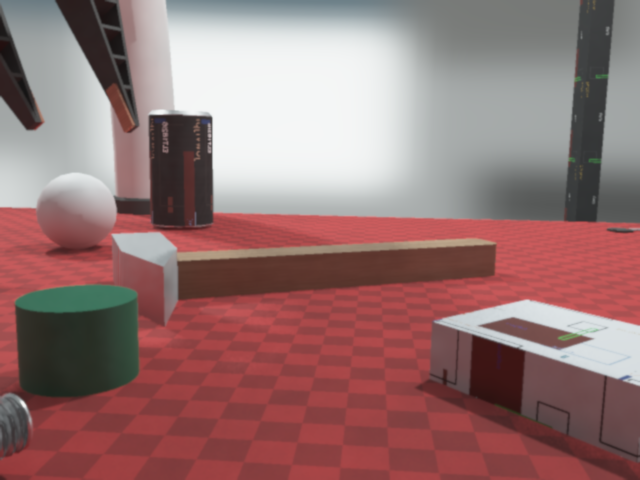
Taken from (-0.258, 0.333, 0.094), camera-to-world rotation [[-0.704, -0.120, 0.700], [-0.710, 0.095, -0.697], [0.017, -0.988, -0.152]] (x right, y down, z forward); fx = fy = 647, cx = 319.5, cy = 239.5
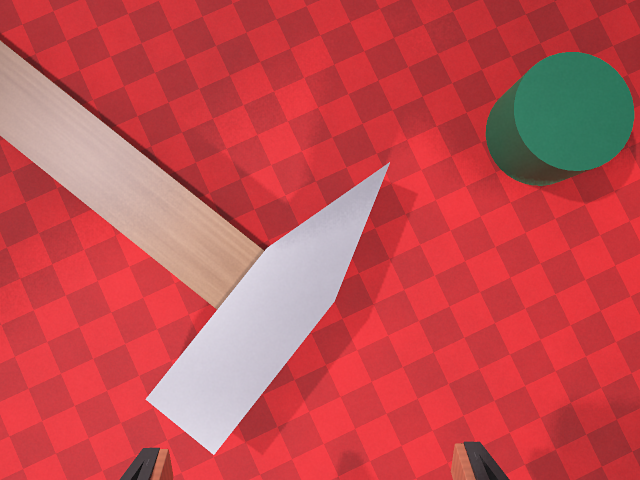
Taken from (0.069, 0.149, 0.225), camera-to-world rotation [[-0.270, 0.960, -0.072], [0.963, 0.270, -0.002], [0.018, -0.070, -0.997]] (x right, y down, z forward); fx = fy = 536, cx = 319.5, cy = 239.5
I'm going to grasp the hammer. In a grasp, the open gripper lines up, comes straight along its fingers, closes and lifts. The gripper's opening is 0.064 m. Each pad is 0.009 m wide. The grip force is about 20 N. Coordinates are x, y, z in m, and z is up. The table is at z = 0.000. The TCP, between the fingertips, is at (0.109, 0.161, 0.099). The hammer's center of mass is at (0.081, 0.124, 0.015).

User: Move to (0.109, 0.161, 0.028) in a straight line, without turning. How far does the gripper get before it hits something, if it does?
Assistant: About 0.067 m
